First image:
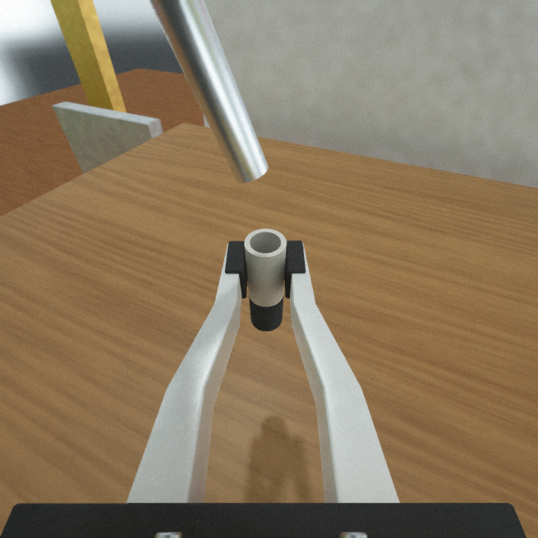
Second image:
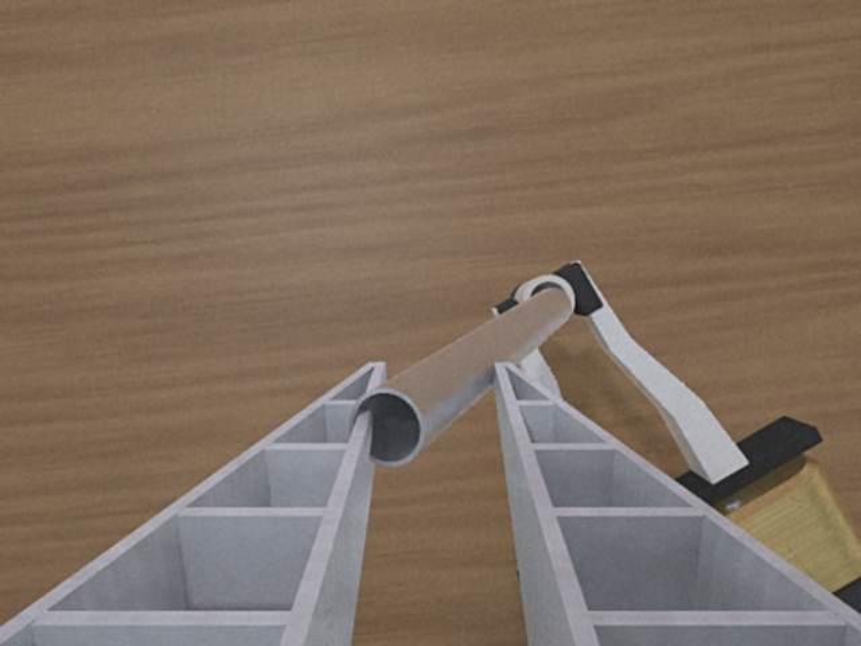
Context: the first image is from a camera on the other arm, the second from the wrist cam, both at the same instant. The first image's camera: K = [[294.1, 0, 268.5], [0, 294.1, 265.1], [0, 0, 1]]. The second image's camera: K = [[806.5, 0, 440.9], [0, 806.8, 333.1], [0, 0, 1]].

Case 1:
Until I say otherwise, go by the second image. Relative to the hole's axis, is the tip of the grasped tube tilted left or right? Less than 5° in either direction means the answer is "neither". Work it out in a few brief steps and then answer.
Tip at (552, 307)
50 mm back along its center line: (510, 338)
If it were straight, that would be at (585, 304)
The difference has a component of 73.3 px left
At about 4.7 px/mm, that's 73.3 / 4.7 = 15.6 mm
Its rear end leans asin(15.6 / 50) = 18° that way, so its tip points right
Answer: right
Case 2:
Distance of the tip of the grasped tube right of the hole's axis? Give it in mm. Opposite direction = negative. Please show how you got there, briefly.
Tip at (552, 307), hole at (548, 300)
Gap along the axis ≈ 29.3 mm
Pushed straight in, it lands at (539, 308)
Its miss has a component of 9.8 px left
Scale that way ≈ 3.24 px/mm
Offset = 9.8 / 3.24 = 3.0 mm
Answer: -3.0
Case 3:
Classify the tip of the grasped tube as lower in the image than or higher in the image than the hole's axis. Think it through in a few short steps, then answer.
Tip at (552, 307), hole at (548, 300)
Gap along the axis ≈ 29.3 mm
Pushed straight in, it lands at (539, 308)
Its miss has a component of 7.8 px down in the image
Scale that way ≈ 3.24 px/mm
Offset = 7.8 / 3.24 = 2.4 mm
Answer: lower
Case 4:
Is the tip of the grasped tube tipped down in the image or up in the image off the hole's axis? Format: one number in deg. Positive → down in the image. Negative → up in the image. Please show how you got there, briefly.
Tip at (552, 307)
50 mm back along its center line: (510, 338)
If it were straight, that would be at (585, 304)
The difference has a component of 33.9 px down in the image
At about 4.71 px/mm, that's 33.9 / 4.71 = 7.2 mm
Its rear end leans asin(7.2 / 50) = 8° that way, so its tip points up in the image
Answer: -8
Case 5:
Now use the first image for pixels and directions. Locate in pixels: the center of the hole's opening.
(265, 242)
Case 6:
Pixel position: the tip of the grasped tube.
(251, 172)
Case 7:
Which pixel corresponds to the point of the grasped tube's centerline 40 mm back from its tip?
(180, 10)
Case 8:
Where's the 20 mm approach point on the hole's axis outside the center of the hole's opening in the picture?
(264, 197)
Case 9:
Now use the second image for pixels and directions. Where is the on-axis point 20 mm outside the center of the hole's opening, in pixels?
(558, 299)
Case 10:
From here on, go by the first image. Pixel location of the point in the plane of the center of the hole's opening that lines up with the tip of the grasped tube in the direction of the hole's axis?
(255, 243)
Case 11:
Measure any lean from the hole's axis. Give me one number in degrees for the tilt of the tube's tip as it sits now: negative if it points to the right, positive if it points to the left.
-20°
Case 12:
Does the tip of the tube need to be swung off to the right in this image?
No.
